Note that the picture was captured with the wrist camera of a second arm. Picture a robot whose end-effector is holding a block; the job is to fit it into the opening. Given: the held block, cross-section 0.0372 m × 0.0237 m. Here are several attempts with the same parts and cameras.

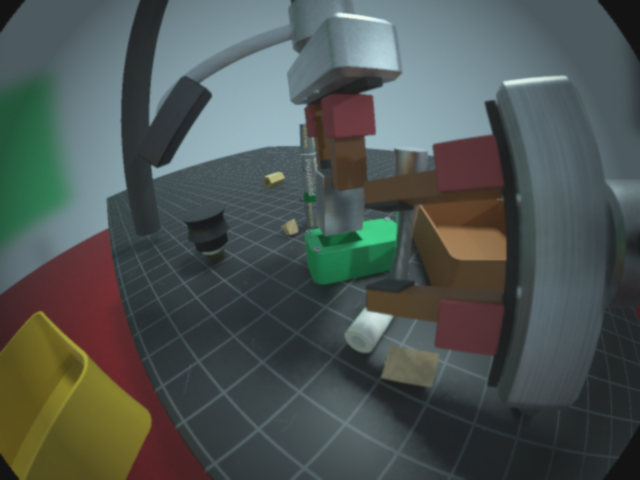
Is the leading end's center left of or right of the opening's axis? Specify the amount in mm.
0 mm
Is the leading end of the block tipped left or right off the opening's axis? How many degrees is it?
2.4 degrees left
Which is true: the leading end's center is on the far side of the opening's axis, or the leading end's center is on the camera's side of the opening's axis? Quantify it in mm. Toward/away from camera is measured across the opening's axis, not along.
0 mm
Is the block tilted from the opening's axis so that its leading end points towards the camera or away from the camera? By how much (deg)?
1.8 degrees away
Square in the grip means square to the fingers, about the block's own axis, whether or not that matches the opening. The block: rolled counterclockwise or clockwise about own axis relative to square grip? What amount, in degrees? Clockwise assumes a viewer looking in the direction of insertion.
0.4 degrees clockwise
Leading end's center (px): [339, 227]
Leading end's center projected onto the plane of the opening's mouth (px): [339, 237]
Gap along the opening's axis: 10 mm

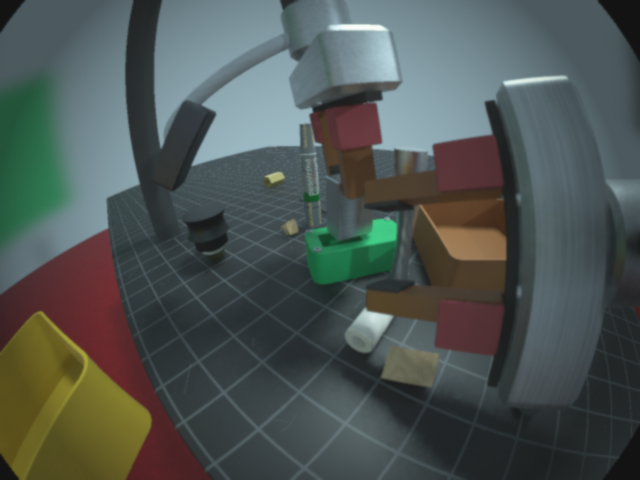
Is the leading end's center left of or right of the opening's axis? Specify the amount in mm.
9 mm right
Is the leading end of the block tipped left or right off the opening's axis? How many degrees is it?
1.7 degrees left
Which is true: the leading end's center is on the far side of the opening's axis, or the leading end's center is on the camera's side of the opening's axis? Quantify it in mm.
3 mm to the far side
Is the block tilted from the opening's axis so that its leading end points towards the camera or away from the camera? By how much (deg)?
1.7 degrees away
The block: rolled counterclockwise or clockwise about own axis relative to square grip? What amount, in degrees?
10.6 degrees counterclockwise
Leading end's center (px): [349, 231]
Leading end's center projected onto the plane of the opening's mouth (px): [349, 236]
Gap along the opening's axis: 5 mm

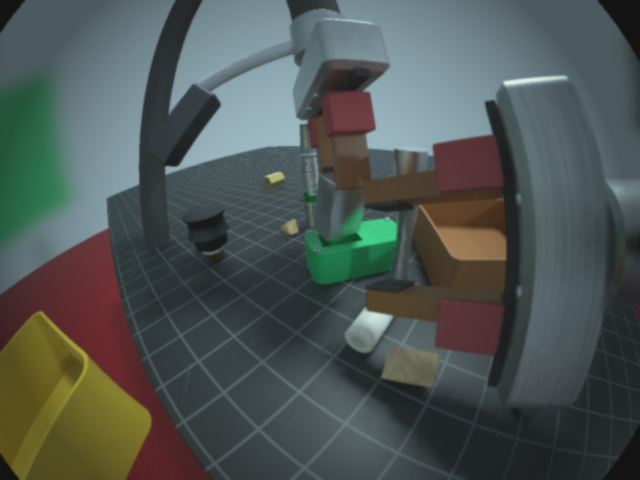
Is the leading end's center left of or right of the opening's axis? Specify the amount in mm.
3 mm left
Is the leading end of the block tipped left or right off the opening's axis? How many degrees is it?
8.7 degrees left
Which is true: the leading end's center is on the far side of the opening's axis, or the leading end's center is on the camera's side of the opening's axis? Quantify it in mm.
0 mm
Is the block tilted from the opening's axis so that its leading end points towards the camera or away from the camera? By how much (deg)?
6.6 degrees away
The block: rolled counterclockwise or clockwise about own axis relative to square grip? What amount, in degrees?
21.6 degrees counterclockwise
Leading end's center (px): [336, 230]
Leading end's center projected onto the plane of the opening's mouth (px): [337, 237]
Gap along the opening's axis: 8 mm

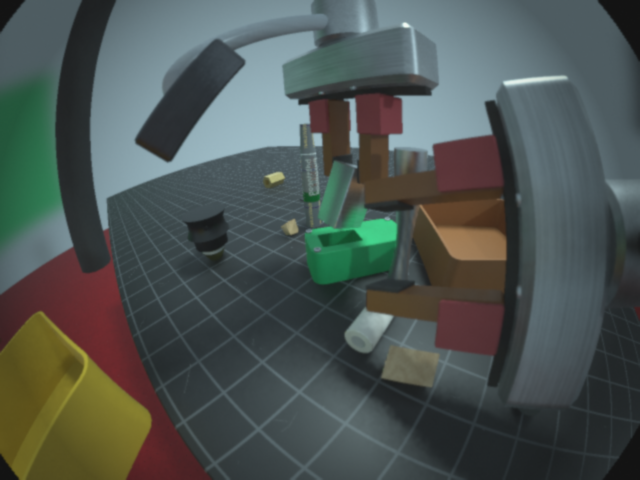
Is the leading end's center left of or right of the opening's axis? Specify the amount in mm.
0 mm
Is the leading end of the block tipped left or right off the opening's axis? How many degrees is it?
19.1 degrees left
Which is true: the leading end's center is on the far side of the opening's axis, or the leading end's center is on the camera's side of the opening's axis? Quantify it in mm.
0 mm
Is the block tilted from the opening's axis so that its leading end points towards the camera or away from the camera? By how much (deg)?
6.4 degrees towards
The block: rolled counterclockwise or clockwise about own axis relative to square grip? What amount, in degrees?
1.4 degrees counterclockwise
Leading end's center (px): [339, 223]
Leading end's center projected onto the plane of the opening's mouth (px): [339, 237]
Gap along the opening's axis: 15 mm

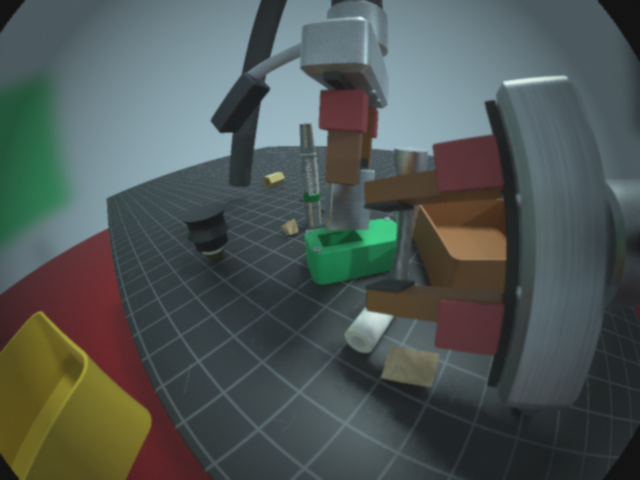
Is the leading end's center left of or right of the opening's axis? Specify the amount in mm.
6 mm right
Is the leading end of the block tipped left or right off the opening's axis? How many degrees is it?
6.0 degrees left
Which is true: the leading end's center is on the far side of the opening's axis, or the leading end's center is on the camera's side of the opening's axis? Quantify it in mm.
1 mm to the far side
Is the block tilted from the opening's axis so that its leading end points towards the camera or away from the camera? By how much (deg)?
5.8 degrees towards
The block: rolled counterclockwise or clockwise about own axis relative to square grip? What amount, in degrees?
30.9 degrees counterclockwise
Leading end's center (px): [345, 225]
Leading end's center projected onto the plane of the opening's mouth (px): [345, 236]
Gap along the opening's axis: 12 mm

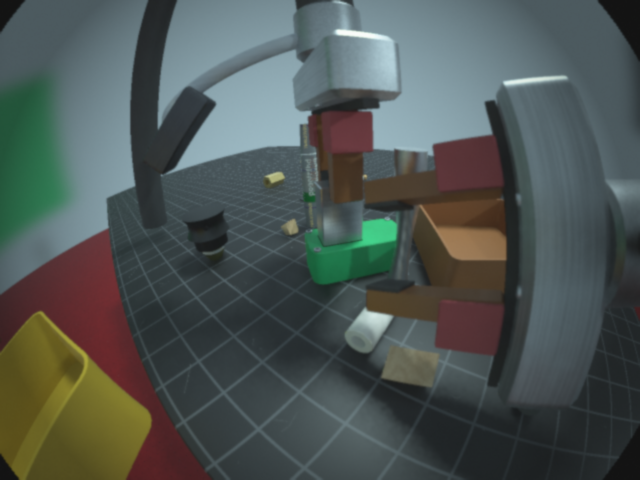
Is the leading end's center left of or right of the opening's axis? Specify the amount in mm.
0 mm
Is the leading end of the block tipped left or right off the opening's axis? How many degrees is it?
0.0 degrees
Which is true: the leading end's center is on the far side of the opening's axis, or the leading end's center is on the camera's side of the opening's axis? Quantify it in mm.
0 mm
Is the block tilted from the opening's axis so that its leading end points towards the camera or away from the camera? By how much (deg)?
0.0 degrees
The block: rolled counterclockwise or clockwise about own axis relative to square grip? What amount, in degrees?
0.0 degrees
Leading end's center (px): [339, 237]
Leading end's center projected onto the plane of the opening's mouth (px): [339, 237]
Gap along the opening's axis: 0 mm

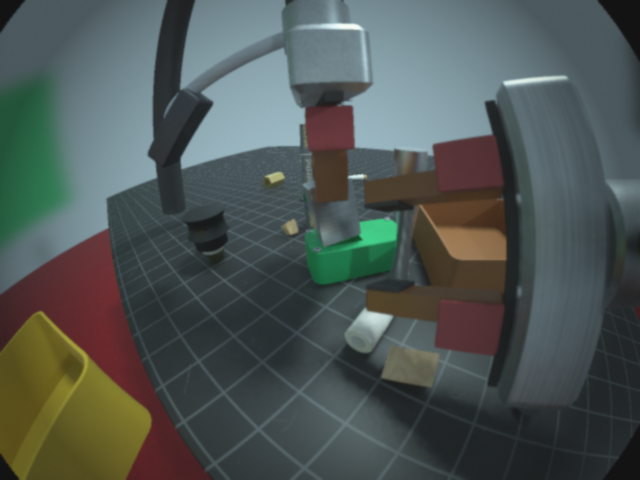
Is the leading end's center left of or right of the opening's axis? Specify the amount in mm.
1 mm left
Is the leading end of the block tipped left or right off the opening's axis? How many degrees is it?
9.6 degrees right
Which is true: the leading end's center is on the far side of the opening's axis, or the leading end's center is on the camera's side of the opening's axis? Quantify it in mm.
4 mm to the camera's side
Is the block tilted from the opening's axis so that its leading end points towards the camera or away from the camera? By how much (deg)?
0.3 degrees towards
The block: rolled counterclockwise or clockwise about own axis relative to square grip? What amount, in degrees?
13.3 degrees counterclockwise
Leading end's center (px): [338, 235]
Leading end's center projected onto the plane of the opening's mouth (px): [338, 239]
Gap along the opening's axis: 4 mm

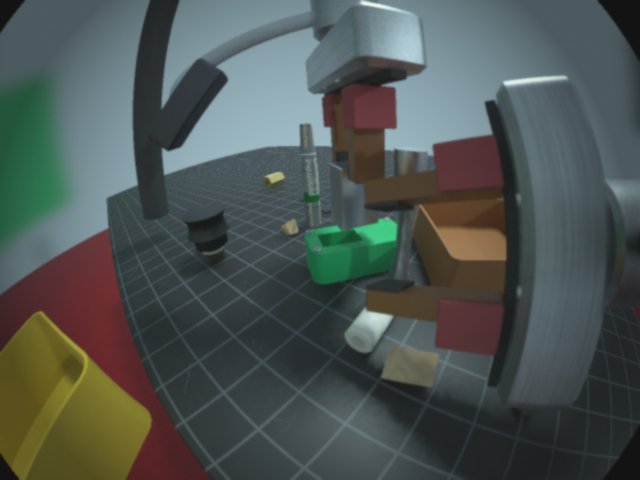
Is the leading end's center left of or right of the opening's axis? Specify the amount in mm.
14 mm right
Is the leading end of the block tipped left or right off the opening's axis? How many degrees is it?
1.2 degrees left
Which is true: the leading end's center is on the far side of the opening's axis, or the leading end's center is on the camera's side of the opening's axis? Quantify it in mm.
1 mm to the camera's side
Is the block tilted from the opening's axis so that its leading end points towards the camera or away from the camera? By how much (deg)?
3.2 degrees away
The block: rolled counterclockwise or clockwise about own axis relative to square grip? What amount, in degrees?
6.2 degrees counterclockwise
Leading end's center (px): [354, 221]
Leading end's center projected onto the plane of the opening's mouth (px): [354, 238]
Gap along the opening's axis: 17 mm
